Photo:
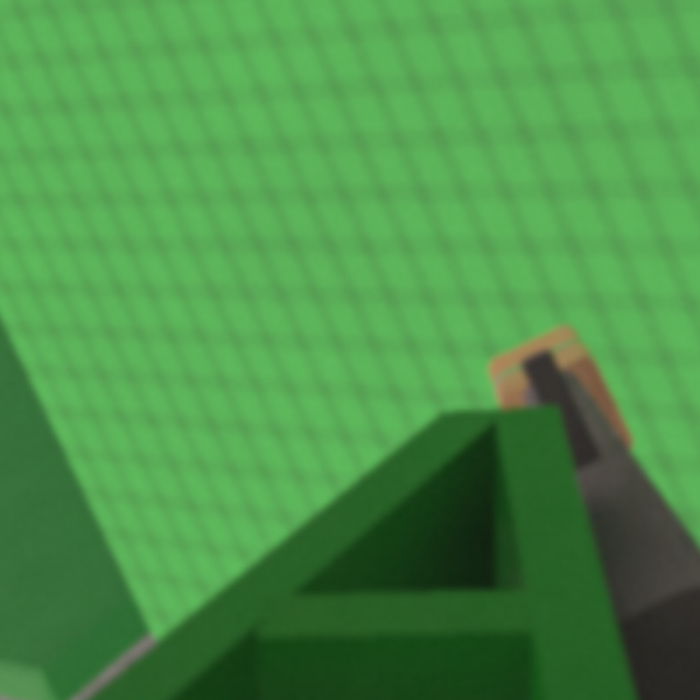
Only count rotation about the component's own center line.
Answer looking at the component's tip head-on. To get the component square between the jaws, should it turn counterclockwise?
Yes
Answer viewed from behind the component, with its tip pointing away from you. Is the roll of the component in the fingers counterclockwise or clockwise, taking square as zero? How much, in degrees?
Counterclockwise, 25°
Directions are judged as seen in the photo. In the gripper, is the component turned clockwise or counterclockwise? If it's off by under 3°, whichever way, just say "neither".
Counterclockwise
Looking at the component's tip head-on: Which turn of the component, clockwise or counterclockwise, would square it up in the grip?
Counterclockwise
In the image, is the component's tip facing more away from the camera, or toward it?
Away
